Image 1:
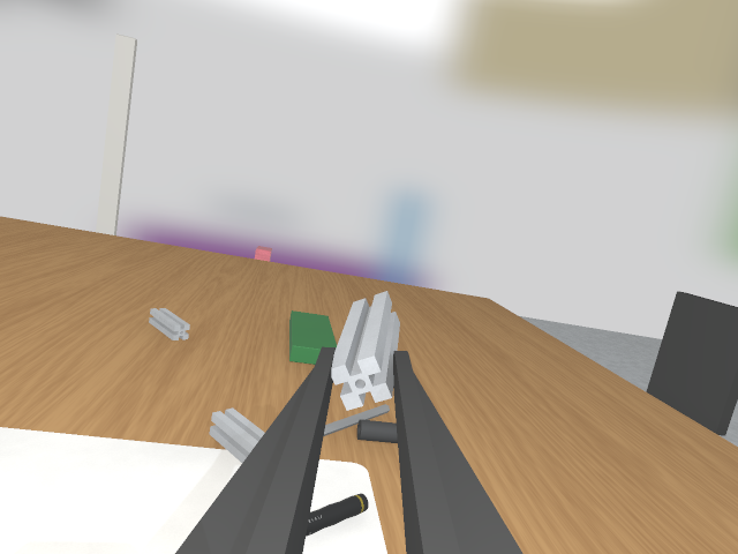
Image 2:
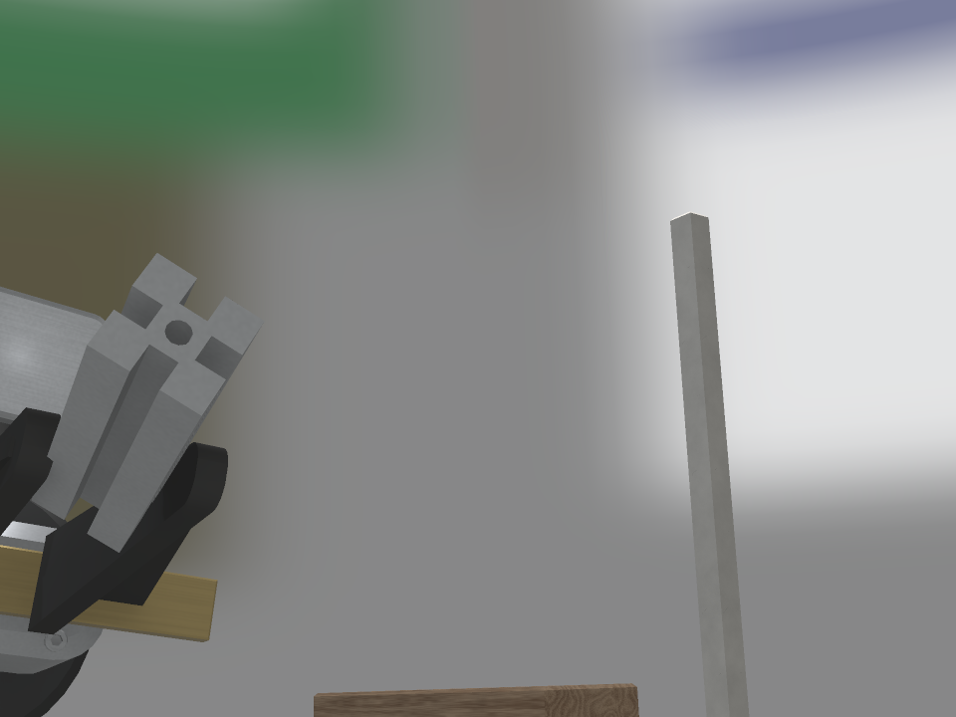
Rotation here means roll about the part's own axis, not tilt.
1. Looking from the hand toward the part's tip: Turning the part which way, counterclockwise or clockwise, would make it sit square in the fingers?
clockwise
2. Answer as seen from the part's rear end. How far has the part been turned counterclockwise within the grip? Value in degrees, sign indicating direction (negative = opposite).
24
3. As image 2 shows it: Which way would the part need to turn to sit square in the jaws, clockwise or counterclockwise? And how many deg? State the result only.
24° counterclockwise
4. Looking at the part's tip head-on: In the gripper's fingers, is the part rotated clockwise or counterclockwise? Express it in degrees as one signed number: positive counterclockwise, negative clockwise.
-24
